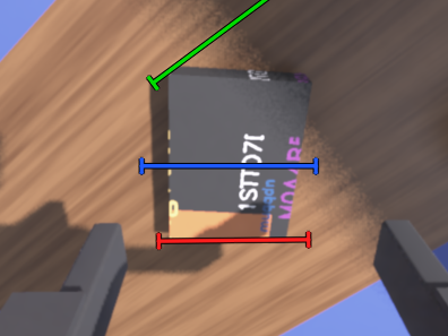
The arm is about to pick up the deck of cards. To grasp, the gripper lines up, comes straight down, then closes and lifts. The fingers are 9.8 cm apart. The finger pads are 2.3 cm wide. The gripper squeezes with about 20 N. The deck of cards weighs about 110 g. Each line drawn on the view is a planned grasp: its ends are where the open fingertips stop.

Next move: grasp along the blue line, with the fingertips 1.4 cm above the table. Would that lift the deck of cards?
Yes.
